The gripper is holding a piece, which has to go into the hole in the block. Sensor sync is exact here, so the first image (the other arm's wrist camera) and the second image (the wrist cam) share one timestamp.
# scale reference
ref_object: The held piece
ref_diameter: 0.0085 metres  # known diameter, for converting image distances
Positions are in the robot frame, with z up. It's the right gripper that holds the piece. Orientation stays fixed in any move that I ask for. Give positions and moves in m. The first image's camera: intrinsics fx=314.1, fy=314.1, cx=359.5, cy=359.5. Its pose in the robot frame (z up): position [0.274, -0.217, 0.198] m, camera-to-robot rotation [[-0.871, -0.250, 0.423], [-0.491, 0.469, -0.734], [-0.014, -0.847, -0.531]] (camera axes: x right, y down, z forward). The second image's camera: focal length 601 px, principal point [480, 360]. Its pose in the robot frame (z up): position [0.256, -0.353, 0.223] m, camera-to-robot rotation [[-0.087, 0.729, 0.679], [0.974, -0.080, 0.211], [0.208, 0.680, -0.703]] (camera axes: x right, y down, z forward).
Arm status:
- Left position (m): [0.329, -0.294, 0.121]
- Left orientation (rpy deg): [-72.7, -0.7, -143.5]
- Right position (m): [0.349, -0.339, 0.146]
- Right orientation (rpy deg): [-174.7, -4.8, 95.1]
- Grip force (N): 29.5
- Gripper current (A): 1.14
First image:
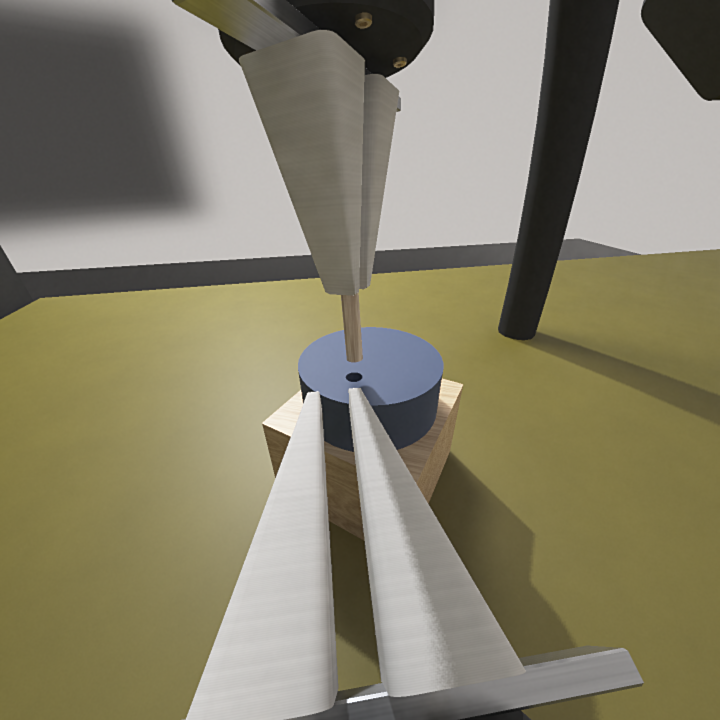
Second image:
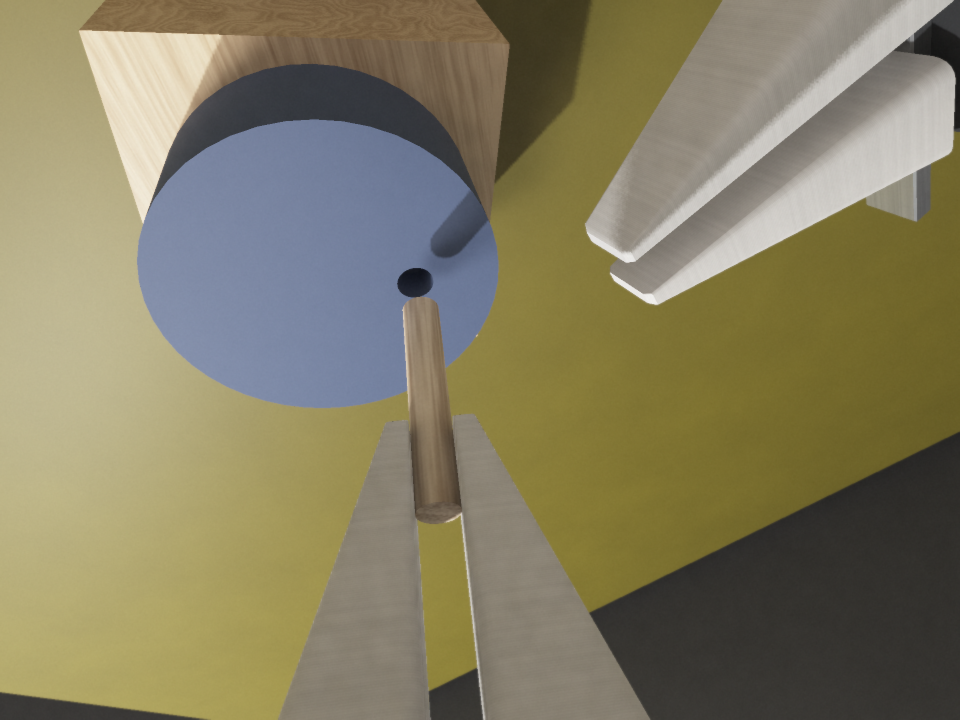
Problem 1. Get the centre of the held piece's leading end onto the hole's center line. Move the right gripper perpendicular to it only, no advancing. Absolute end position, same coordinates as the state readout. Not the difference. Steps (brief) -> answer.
Now at [0.349, -0.339, 0.146]
Move by [0.001, 0.000, 0.000]
x: 0.349 + 0.001 = 0.350
y: -0.339 + 0.000 = -0.339
z: 0.146 + 0.000 = 0.146
Answer: [0.350, -0.339, 0.146]

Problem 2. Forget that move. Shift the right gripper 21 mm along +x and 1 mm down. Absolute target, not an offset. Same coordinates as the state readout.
[0.370, -0.339, 0.145]
